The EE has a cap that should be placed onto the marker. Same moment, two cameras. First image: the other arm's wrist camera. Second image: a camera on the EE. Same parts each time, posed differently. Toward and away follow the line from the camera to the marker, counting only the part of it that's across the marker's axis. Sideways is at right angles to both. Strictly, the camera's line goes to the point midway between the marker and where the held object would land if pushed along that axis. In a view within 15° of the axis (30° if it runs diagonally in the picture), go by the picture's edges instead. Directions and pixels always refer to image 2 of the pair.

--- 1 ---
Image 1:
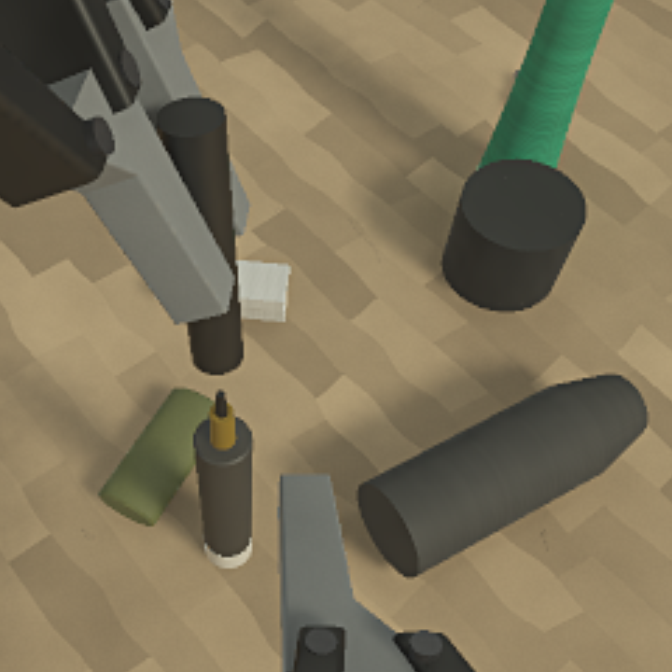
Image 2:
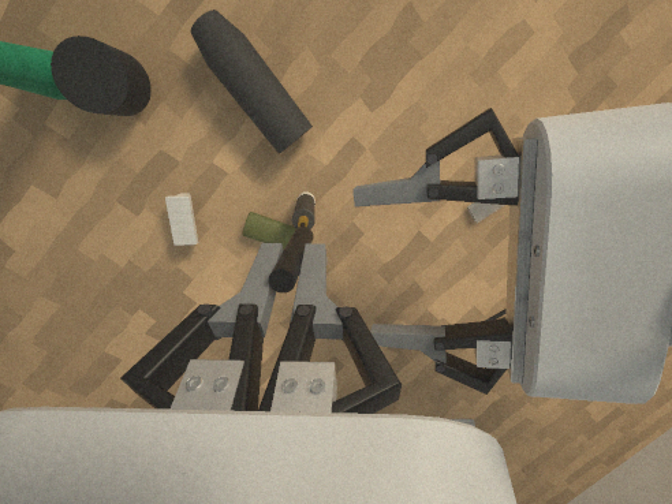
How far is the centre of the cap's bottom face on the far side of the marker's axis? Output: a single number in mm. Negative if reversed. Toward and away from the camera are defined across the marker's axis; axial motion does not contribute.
0
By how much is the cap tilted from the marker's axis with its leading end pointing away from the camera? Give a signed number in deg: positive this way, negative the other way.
-5.3
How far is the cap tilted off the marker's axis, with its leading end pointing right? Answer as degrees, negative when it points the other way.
6.9
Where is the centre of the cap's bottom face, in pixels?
[303, 235]
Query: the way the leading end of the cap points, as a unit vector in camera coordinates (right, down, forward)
[0.02, -0.40, 0.92]

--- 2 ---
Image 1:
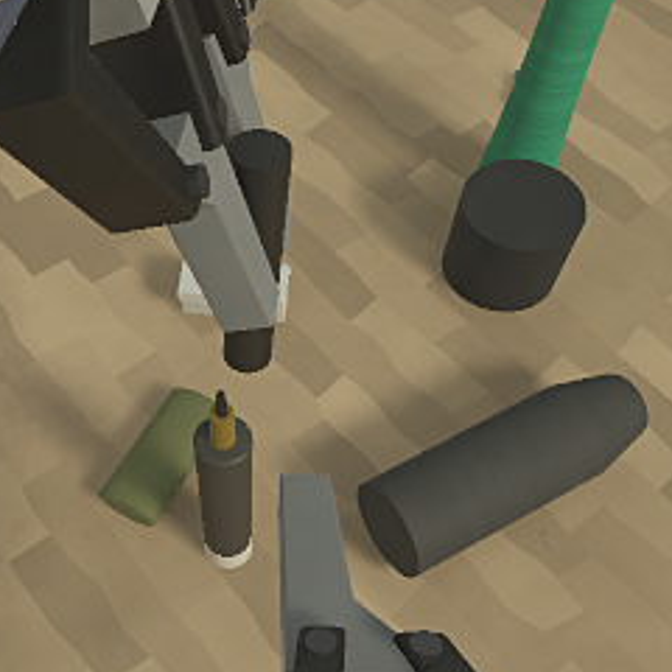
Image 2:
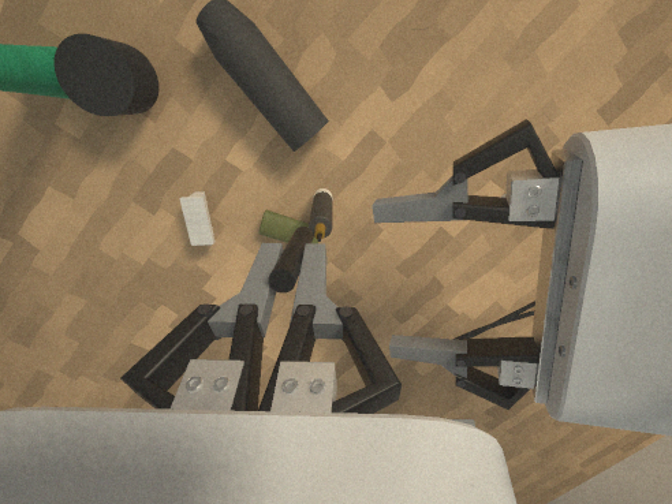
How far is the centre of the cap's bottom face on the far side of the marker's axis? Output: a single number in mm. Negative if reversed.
-3
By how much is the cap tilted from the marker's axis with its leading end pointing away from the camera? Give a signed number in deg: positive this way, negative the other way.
0.8
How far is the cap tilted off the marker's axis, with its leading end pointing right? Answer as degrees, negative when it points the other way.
5.2
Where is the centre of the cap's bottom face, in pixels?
[303, 235]
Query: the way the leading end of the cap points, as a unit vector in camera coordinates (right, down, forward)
[0.02, -0.40, 0.92]

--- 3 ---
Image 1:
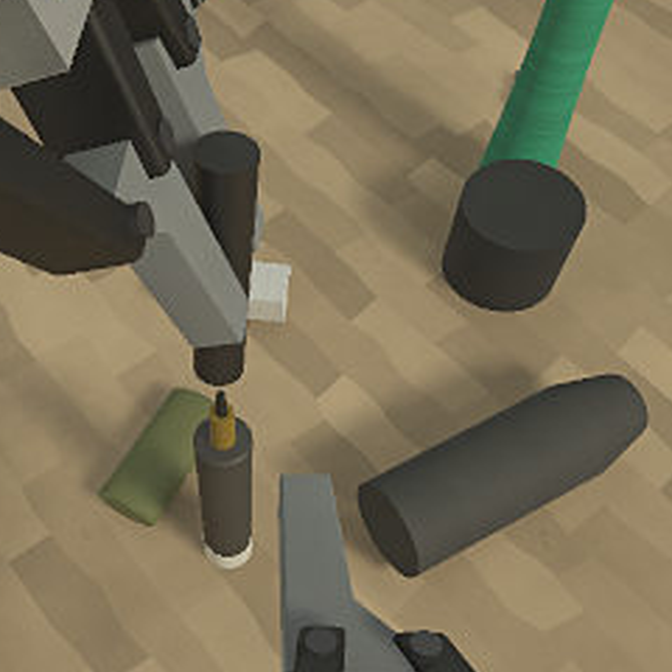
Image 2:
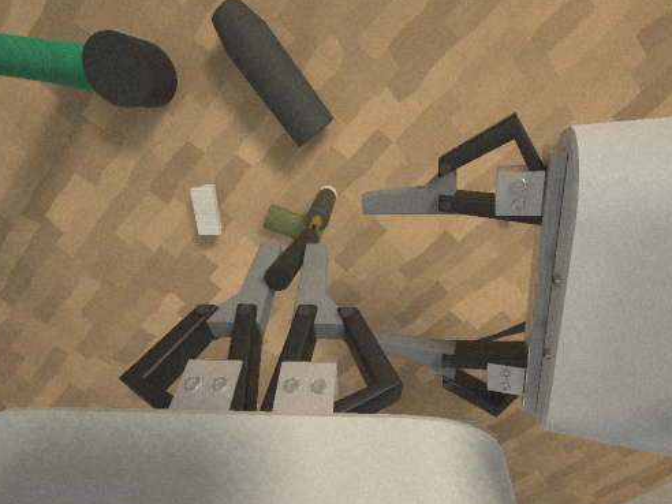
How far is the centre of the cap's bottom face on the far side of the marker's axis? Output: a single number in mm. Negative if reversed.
0
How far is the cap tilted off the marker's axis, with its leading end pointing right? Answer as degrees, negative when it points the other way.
5.8
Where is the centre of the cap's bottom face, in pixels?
[309, 237]
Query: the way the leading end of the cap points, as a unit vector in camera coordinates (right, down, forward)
[0.11, -0.36, 0.93]

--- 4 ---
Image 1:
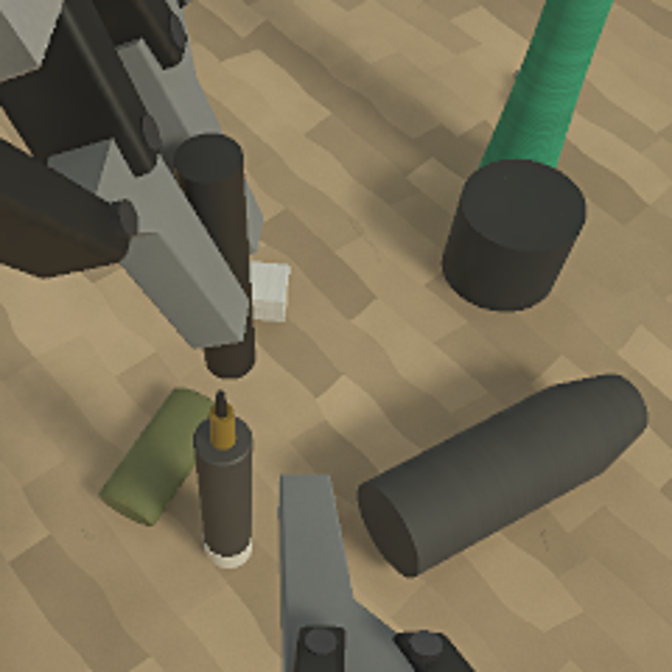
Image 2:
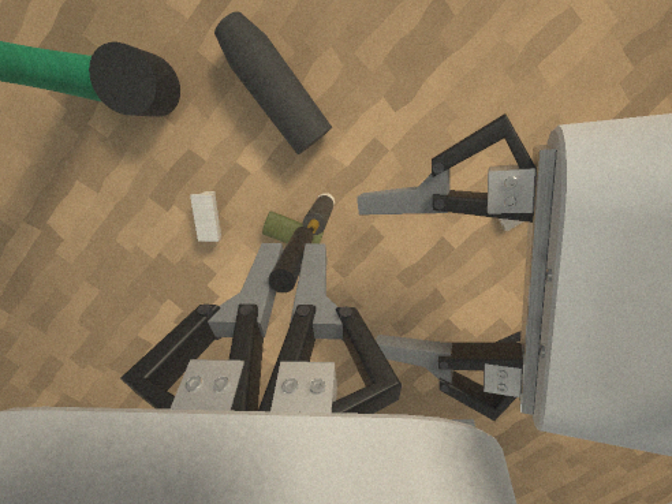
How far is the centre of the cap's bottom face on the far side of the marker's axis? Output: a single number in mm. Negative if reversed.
-1
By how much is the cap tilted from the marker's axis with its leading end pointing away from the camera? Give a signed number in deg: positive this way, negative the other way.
-2.4
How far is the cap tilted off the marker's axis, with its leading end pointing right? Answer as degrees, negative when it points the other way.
-1.4
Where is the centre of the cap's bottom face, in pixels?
[303, 235]
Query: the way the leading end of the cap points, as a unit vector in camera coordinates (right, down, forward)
[0.02, -0.40, 0.92]

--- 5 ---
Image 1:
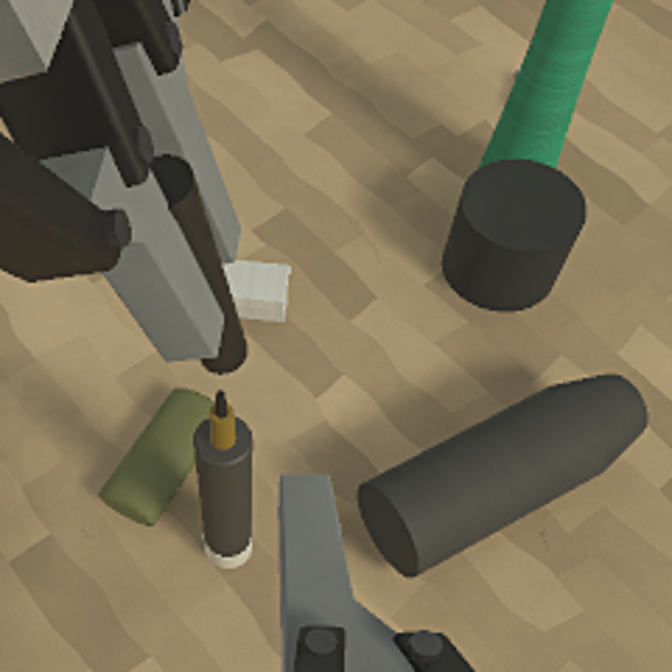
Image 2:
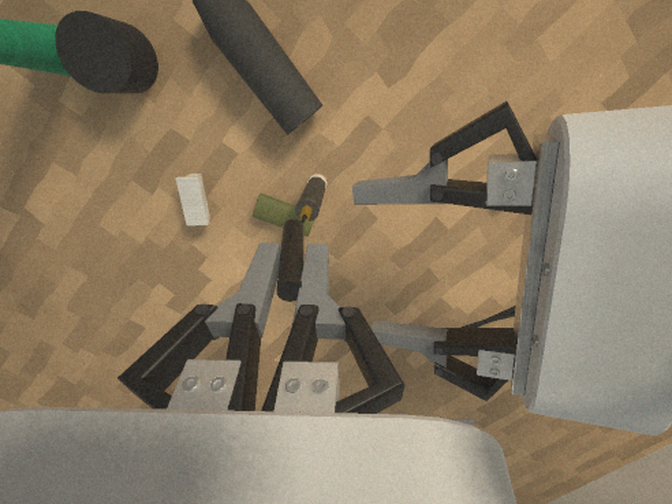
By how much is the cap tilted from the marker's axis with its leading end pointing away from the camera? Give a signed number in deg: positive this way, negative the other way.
-5.1
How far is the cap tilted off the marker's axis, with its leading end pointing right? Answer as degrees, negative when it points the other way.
-9.7
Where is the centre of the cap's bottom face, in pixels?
[293, 227]
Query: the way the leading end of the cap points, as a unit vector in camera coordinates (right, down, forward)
[-0.13, -0.56, 0.82]
